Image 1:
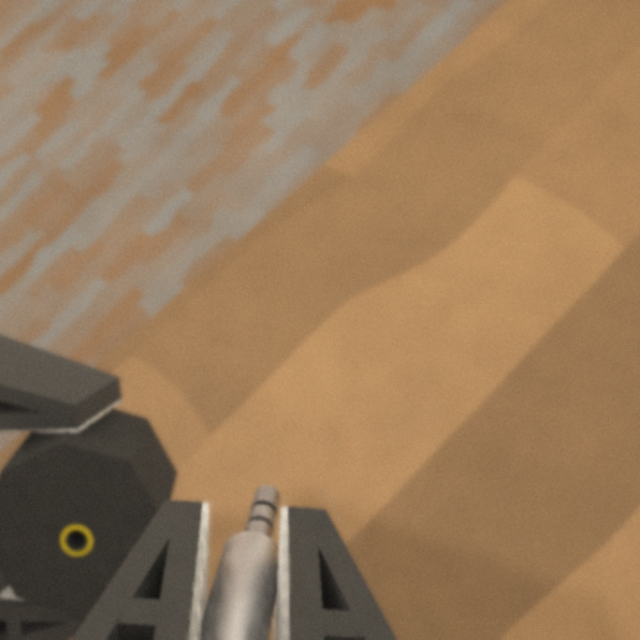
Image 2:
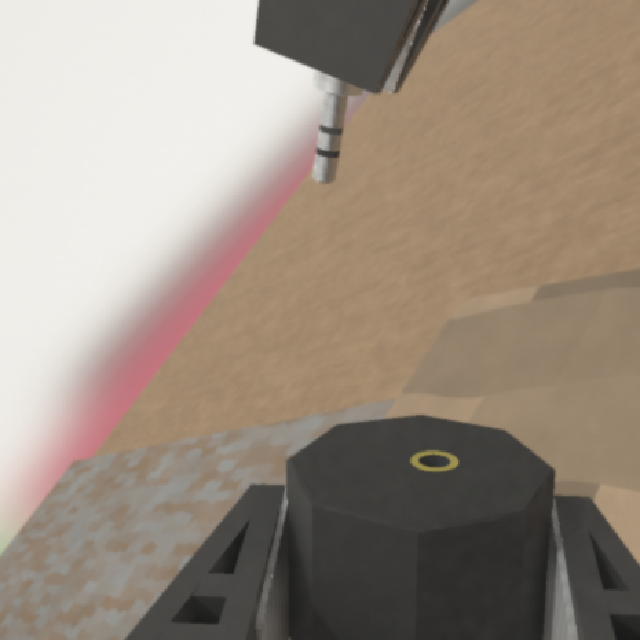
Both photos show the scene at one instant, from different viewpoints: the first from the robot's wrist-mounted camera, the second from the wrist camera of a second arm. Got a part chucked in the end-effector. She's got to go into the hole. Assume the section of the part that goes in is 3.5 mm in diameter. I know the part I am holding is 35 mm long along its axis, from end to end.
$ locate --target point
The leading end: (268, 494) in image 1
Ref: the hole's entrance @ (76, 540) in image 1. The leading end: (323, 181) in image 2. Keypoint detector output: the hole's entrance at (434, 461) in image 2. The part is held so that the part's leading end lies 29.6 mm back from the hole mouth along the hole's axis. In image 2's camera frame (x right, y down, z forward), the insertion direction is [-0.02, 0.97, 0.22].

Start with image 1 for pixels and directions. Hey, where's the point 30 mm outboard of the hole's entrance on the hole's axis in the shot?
(33, 635)
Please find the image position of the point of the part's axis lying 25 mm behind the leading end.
(237, 619)
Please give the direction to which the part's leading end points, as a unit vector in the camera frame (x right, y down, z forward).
[0.19, -0.30, 0.94]
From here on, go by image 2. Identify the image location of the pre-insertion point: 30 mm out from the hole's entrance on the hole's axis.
(442, 212)
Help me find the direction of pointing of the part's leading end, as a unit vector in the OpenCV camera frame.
[-0.17, 0.91, 0.38]
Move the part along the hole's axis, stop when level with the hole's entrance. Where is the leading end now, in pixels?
(323, 366)
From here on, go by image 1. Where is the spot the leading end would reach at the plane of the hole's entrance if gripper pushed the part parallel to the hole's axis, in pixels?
(266, 425)
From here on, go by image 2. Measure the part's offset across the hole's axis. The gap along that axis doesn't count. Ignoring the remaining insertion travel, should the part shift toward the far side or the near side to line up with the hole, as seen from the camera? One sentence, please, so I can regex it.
It should shift toward the near side.
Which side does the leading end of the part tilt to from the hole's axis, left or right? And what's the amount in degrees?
left, 9°
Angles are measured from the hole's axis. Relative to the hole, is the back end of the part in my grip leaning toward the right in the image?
Yes
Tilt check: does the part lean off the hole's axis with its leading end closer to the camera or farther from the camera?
farther
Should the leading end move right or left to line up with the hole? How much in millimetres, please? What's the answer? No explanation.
right, 15.4 mm
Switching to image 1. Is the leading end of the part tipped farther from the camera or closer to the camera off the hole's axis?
closer
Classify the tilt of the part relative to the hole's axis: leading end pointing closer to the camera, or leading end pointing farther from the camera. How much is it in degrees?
closer, 12°
